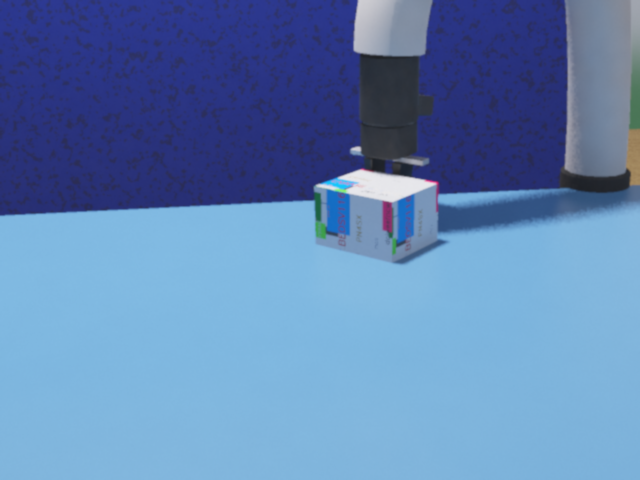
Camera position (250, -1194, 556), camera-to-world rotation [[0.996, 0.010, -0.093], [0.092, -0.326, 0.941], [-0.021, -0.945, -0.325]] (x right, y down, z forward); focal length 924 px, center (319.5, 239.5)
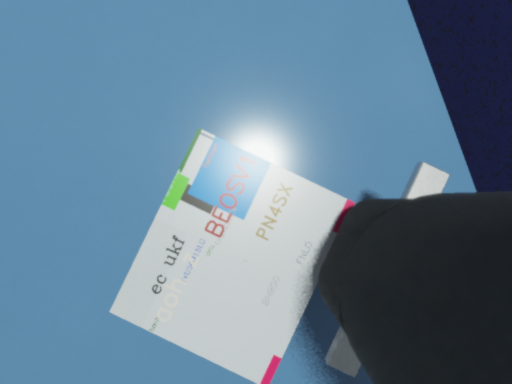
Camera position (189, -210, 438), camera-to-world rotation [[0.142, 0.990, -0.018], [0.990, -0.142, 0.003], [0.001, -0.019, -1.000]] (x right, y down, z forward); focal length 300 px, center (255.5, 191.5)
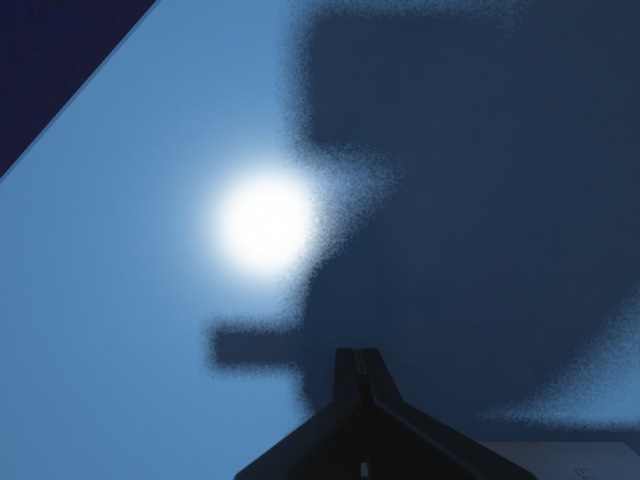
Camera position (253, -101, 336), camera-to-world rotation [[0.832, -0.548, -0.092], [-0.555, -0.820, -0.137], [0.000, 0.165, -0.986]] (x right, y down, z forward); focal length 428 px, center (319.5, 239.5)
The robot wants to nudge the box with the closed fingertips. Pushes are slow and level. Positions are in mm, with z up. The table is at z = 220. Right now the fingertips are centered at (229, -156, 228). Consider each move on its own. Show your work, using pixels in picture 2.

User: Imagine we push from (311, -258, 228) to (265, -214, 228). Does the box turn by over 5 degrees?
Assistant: Center of mass: (236, 246)
Path: (212, 382) to (265, 307)
Looking along the push, its line passes 42 mm right of the center of mass.
Pushing on the right turns it counterclockwise.
Answer: Yes.

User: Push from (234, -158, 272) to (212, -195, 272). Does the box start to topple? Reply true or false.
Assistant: Center of mass: (236, 246)
Path: (361, 265) to (289, 236)
The push is 52 mm up, and the edge of the base is 50 mm past the center of mass.
Tipping takes table friction over about 1.0, and most tables have less.
Answer: false

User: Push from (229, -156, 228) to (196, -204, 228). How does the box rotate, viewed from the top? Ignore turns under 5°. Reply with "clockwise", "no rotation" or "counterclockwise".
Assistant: Center of mass: (236, 246)
Path: (341, 243) to (266, 207)
Looking along the push, its line passes 29 mm right of the center of mass.
Pushing on the right turns it counterclockwise.
Answer: counterclockwise
